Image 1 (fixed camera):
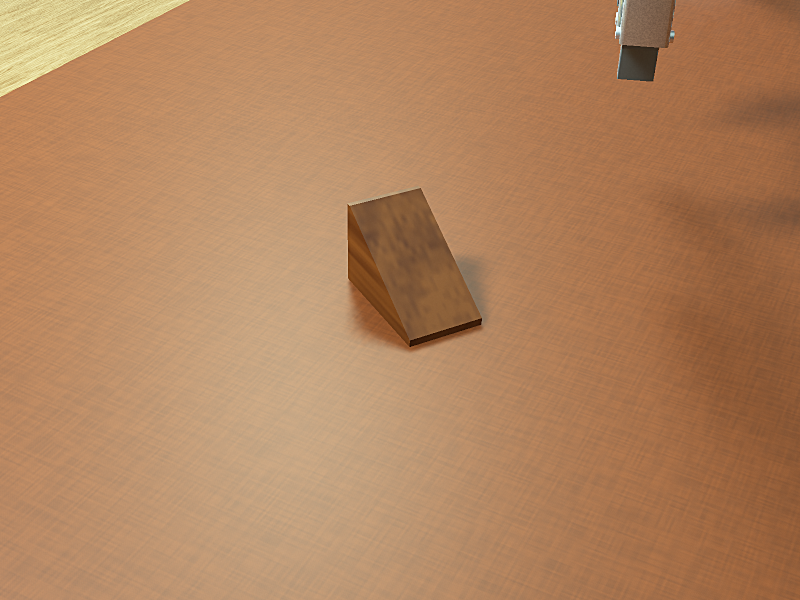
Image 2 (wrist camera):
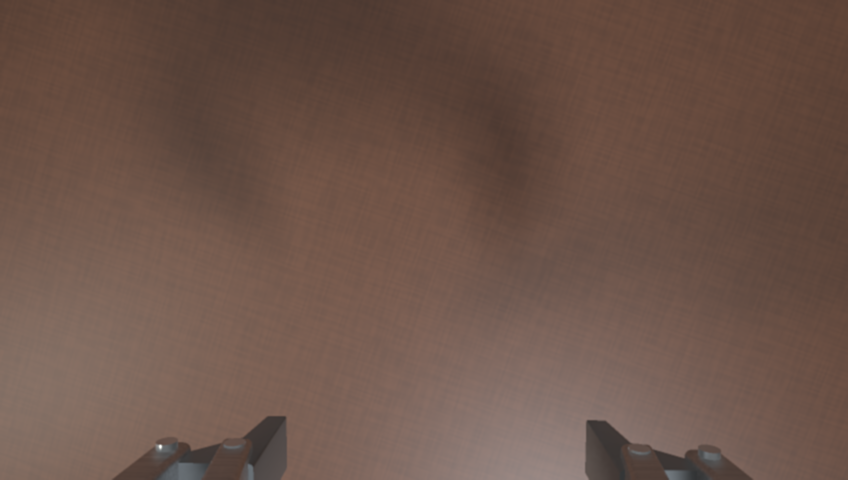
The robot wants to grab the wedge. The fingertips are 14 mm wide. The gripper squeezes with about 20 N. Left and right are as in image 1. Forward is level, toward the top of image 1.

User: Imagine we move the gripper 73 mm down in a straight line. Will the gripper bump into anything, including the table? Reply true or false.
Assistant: true
